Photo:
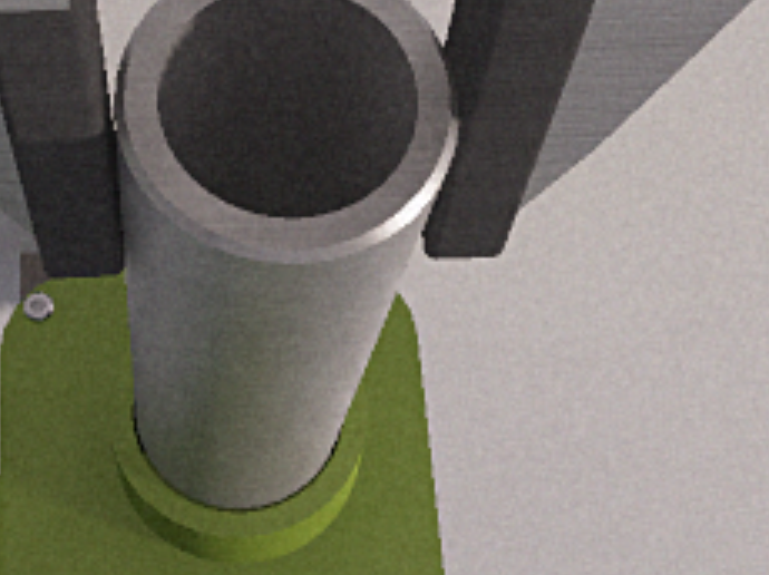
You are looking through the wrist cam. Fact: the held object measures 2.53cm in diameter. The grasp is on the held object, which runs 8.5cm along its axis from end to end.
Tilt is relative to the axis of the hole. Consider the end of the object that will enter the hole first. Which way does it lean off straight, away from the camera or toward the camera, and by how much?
Away from the camera, 4°

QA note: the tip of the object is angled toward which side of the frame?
Left

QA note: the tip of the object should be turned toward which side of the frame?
Right

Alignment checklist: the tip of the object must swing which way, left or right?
right
